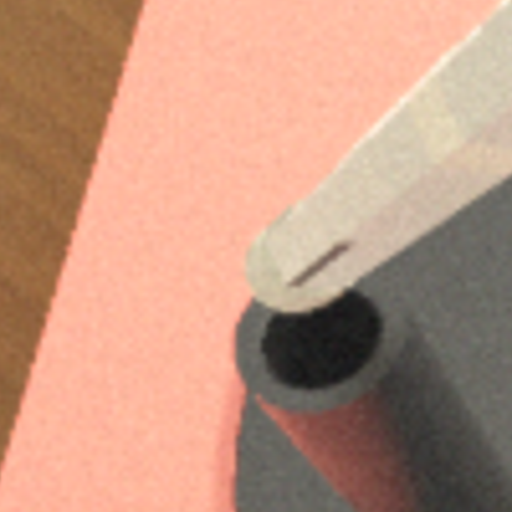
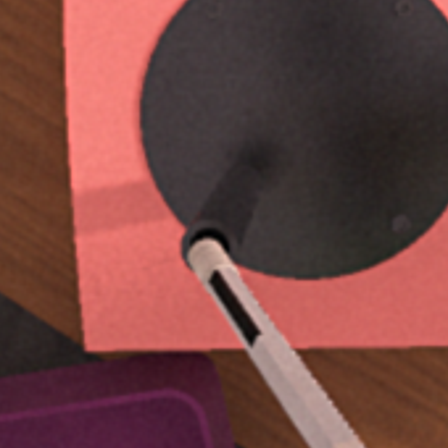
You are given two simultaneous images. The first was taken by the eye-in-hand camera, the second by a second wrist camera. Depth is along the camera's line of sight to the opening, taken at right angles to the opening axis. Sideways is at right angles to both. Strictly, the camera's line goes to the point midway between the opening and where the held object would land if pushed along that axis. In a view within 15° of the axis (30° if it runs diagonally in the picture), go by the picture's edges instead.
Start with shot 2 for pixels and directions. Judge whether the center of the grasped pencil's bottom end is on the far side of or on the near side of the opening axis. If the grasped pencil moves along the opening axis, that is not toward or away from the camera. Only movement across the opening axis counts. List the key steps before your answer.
Shot 2: leading end at (203, 253), opening at (209, 248)
Shot 1: leading end at (294, 265), opening at (320, 334)
Let g be the gap along the axis, d the offset away from shot 2's camera, and s the offset to the right in shot 2
s ≈ -0.4 mm
In shot 2 it looks 1.5 mm out along the axis: 0.27 g + 0.96 d = 1.5
In shot 1 it looks 5.4 mm out along the axis: 0.41 g - 0.29 d - 0.87 s = 5.4
Solving: g = 11.2 mm, d = -1.6 mm
Answer: near side
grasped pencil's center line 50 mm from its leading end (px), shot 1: (408, 171)
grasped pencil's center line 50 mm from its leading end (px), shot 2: (290, 380)
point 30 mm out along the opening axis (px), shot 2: (189, 286)
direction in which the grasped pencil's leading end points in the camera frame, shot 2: [-0.46, -0.49, 0.74]
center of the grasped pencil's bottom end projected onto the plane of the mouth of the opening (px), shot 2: (210, 241)
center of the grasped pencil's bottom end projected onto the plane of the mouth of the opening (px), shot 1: (330, 315)
